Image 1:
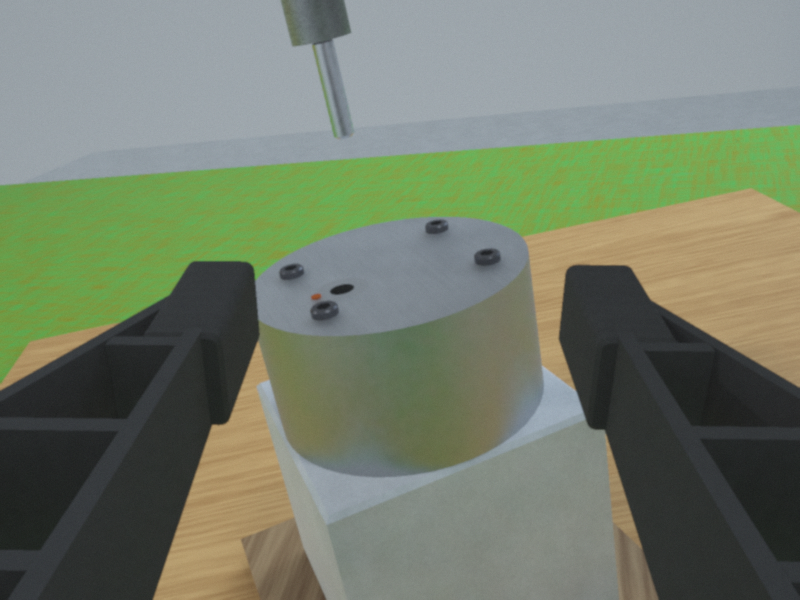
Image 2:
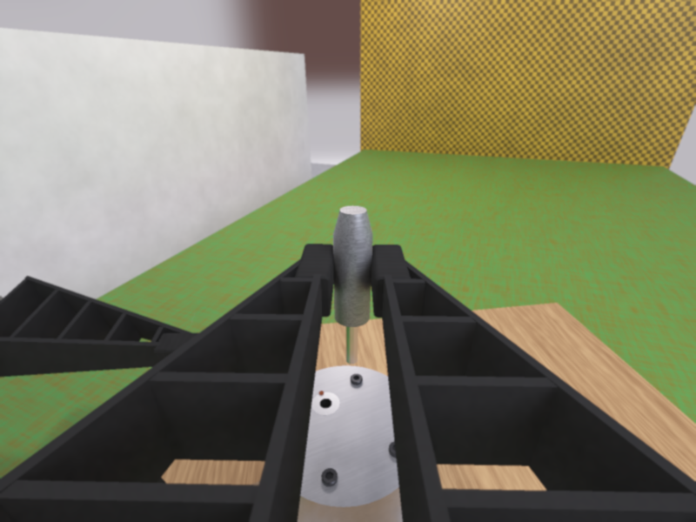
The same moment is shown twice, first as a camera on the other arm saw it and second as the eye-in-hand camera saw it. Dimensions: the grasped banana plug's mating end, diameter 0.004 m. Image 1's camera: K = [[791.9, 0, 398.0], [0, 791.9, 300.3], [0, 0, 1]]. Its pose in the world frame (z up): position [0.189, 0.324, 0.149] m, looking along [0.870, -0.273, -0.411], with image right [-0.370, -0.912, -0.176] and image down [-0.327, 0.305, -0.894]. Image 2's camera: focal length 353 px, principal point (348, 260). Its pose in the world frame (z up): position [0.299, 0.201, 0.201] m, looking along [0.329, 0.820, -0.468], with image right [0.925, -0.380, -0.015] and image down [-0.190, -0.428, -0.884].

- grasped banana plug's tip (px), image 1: (344, 137)
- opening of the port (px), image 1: (342, 289)
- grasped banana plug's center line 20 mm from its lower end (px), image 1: (318, 27)
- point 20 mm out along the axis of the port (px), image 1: (319, 189)
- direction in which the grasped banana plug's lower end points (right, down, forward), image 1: [0.20, 0.90, 0.39]
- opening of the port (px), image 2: (325, 403)
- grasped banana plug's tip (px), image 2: (351, 361)
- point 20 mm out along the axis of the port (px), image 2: (323, 364)
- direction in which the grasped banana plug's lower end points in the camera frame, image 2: [0.00, 0.90, 0.44]
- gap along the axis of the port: 26 mm
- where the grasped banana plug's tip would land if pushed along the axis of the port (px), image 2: (352, 415)
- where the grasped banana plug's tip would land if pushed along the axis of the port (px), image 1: (371, 265)
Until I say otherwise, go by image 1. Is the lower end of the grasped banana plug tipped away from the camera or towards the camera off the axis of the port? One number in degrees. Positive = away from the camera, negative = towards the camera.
-1
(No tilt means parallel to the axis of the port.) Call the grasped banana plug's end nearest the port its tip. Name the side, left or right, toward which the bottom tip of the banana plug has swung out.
right
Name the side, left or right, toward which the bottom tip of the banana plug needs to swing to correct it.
left
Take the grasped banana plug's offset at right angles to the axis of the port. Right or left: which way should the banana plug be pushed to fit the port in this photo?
It should be pushed to the left.
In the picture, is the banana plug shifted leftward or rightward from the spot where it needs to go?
It's shifted rightward.
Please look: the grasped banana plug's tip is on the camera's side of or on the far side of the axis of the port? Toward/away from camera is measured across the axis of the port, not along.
far side
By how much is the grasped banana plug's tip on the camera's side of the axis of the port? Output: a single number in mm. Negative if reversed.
-9
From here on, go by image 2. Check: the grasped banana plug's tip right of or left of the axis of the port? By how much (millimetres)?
right, 10 mm
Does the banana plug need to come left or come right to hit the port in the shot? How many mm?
Left, 10 mm
